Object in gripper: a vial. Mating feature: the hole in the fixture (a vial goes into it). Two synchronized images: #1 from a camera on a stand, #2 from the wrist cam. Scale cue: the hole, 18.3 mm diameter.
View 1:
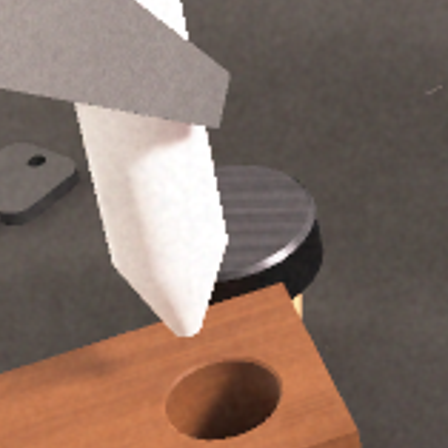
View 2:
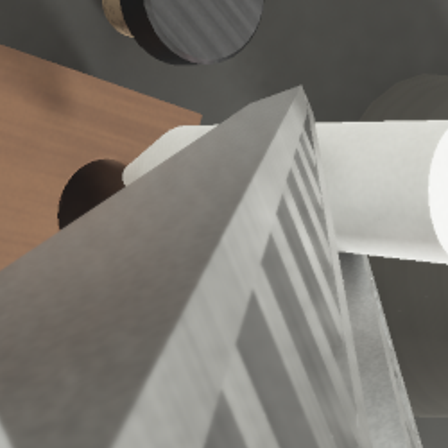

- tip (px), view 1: (186, 328)
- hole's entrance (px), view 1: (222, 397)
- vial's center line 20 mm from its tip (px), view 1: (164, 225)
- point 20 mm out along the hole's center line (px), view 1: (198, 301)
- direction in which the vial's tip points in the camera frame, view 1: [0.08, 0.81, 0.58]
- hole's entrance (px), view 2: (103, 208)
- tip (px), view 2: (132, 176)
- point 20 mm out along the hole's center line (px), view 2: (162, 218)
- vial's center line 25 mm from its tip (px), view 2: (220, 180)
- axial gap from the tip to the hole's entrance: 10.6 mm
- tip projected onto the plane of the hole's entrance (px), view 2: (103, 172)
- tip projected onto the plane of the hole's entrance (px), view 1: (199, 377)
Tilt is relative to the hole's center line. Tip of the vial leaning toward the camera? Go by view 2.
Yes
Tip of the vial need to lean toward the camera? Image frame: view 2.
No
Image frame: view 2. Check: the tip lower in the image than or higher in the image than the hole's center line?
higher
